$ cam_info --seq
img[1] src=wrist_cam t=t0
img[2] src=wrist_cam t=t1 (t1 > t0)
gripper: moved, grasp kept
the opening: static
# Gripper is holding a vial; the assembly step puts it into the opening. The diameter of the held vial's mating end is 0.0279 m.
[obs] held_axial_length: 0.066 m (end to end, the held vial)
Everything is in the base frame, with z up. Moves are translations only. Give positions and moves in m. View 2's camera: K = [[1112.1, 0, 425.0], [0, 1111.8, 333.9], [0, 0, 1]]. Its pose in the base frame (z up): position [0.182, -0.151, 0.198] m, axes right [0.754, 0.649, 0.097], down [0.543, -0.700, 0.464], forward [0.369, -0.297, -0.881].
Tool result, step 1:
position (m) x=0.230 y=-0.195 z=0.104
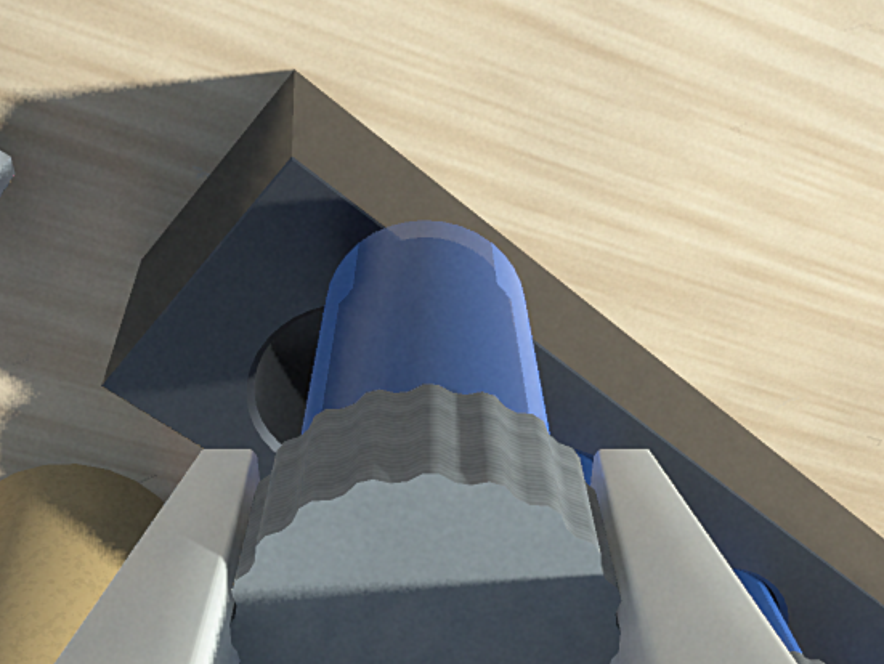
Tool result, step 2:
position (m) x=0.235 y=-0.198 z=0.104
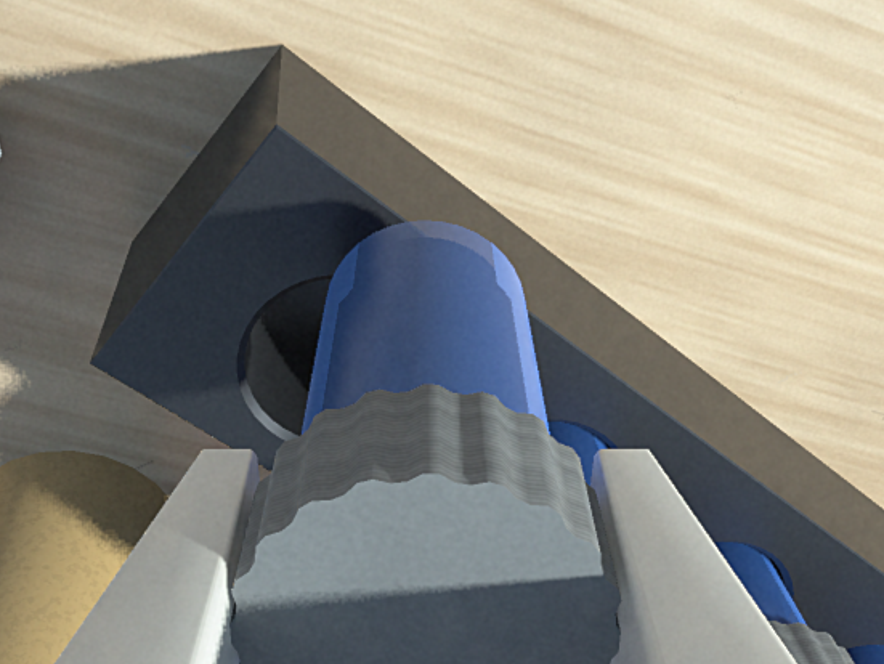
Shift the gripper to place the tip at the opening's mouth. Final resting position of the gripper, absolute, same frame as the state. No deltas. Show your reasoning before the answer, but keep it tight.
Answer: Now at x=0.235 y=-0.198 z=0.104
Move by x=0.001 y=-0.019 z=-0.011
x: 0.235 + 0.001 = 0.236
y: -0.198 - 0.019 = -0.217
z: 0.104 - 0.011 = 0.093
=> x=0.236 y=-0.217 z=0.093
